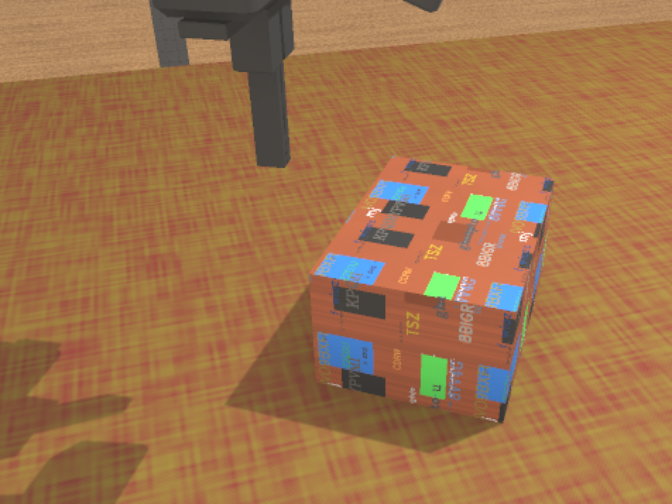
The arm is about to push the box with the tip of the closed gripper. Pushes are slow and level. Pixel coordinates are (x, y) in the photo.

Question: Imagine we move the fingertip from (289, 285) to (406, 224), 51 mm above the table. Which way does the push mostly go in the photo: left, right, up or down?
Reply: right

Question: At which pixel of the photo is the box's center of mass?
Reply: (441, 274)

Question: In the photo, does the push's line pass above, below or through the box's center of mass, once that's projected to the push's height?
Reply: Above it

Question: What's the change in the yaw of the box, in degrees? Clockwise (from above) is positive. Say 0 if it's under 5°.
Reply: 15
